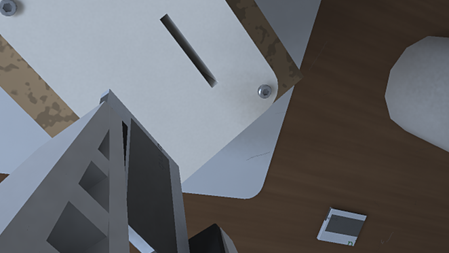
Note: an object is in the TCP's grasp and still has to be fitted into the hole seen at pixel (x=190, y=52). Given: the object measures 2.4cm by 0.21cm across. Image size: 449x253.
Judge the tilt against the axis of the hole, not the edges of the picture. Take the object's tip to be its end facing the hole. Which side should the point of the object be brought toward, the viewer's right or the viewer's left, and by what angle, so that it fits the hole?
The viewer's left, 12°

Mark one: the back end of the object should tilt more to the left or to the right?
right

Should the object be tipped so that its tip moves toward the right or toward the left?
Its tip should move toward the left.

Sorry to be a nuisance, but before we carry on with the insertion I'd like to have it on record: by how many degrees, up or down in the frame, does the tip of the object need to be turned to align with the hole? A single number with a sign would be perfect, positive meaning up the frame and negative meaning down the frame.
-8°

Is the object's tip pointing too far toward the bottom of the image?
No

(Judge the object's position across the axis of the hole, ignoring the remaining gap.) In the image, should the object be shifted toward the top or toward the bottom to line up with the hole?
Toward the top

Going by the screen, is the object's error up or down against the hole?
The error is down on the screen.

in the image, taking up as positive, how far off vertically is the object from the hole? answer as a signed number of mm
-11.7 mm

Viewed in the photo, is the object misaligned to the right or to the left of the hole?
Left

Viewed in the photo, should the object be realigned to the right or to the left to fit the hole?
Right

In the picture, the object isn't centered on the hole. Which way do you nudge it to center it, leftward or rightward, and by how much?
Rightward, 17.9 mm
